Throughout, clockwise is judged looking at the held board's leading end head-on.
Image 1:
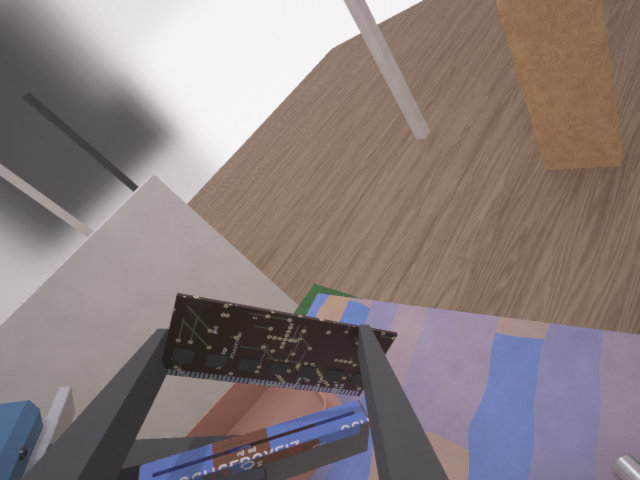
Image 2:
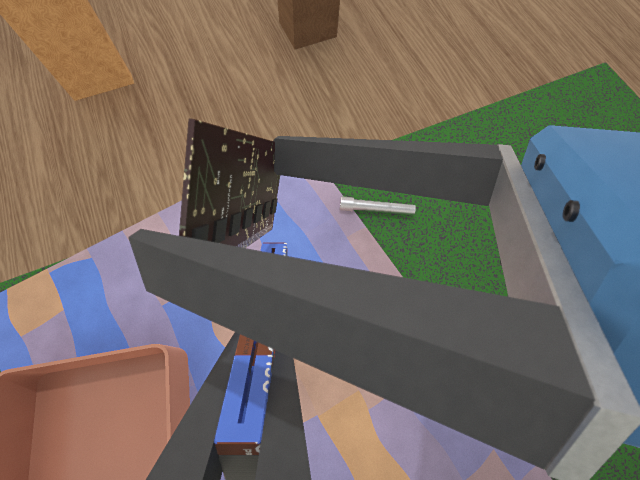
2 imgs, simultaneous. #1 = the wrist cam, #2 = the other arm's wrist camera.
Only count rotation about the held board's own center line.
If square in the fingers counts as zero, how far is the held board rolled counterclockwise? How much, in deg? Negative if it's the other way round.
-8
